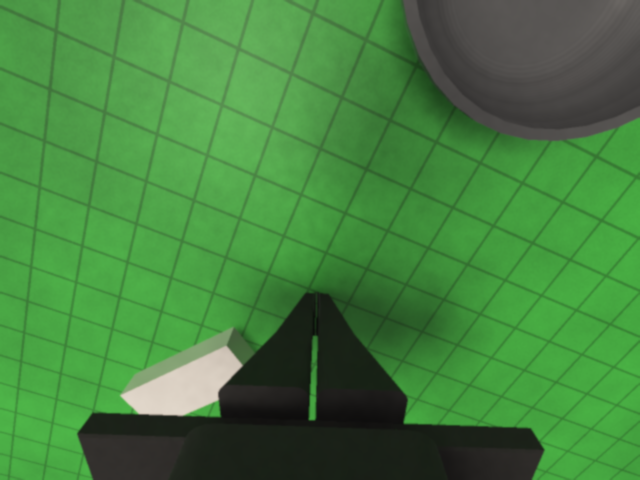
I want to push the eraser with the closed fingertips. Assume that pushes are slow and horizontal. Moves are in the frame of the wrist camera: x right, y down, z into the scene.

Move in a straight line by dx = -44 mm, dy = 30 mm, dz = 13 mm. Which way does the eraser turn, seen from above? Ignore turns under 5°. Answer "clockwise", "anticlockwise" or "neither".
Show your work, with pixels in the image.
The push goes from (316, 301) to (218, 362).
In the image, it goes mostly left.
The center of mass is at (193, 378).
The push's line passes through the center of mass.
Pushing left, through the center of mass, slides it with almost no turn.
Answer: neither
